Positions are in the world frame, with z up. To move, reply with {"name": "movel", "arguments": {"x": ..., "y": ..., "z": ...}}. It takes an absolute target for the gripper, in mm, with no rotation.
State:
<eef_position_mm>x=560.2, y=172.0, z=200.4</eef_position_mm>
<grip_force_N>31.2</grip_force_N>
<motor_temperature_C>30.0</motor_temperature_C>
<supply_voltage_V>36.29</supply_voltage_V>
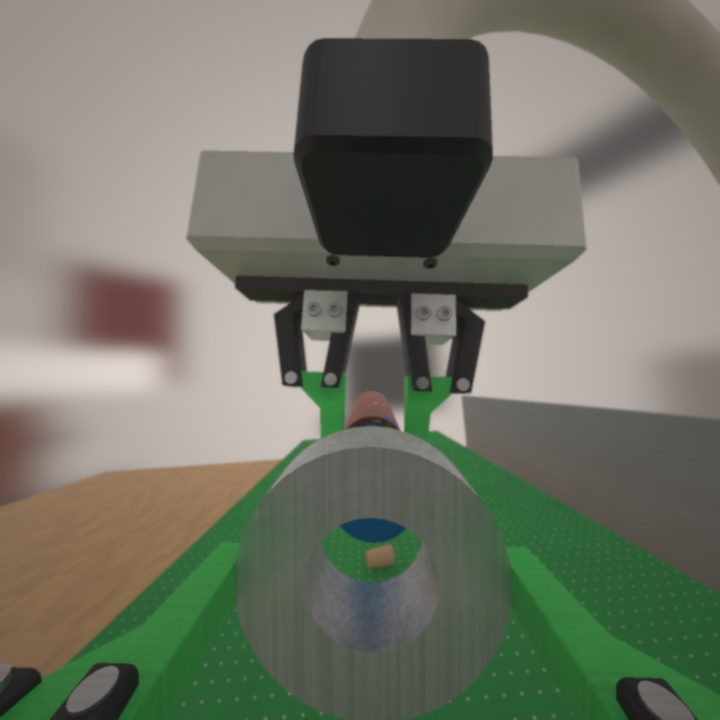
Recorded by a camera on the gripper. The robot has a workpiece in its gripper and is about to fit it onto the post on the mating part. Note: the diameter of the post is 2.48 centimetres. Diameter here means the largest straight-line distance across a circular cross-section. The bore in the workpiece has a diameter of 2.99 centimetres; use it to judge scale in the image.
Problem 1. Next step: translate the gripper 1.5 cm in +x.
{"name": "movel", "arguments": {"x": 575.2, "y": 172.0, "z": 200.4}}
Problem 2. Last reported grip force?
31.2 N
